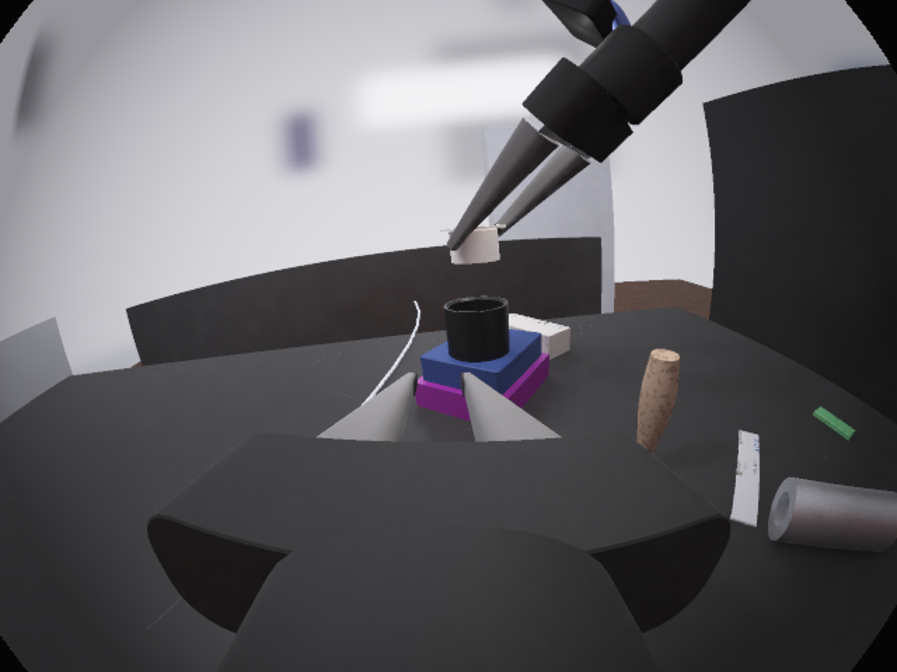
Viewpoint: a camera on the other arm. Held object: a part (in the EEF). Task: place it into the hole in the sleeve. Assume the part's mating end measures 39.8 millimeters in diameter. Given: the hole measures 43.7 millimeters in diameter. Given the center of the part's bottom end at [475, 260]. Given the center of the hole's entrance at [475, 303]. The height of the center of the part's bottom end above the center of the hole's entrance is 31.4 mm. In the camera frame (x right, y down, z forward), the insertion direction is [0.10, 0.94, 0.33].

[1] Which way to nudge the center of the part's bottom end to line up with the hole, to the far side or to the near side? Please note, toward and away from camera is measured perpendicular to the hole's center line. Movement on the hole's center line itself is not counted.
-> near side
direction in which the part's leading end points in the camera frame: [0.10, 0.94, 0.33]
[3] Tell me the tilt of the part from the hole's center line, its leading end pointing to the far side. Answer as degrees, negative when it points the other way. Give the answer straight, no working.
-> 0
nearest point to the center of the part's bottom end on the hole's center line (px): [472, 263]
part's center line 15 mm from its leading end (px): [474, 242]
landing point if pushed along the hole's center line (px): [478, 297]
